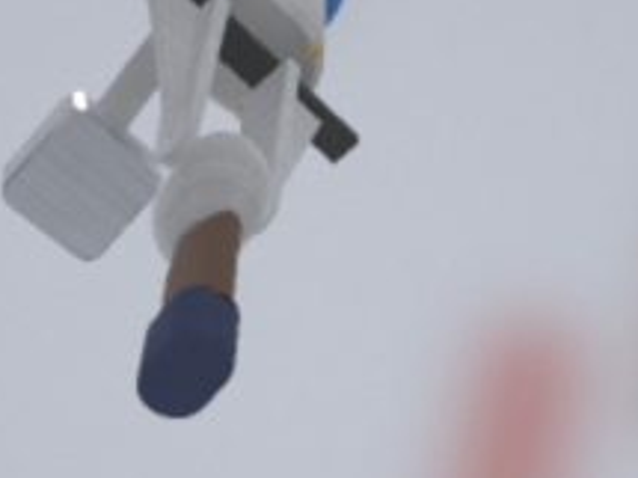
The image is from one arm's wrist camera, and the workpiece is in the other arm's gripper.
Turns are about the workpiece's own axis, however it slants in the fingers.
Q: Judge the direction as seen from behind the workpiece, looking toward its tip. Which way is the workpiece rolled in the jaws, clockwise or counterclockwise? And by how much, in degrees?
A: Clockwise, 9°
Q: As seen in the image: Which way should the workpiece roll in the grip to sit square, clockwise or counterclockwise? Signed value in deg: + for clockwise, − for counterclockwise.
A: 9
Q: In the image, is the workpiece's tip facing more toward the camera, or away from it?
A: Toward
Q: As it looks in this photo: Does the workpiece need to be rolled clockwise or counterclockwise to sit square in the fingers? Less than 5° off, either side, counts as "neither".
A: Clockwise
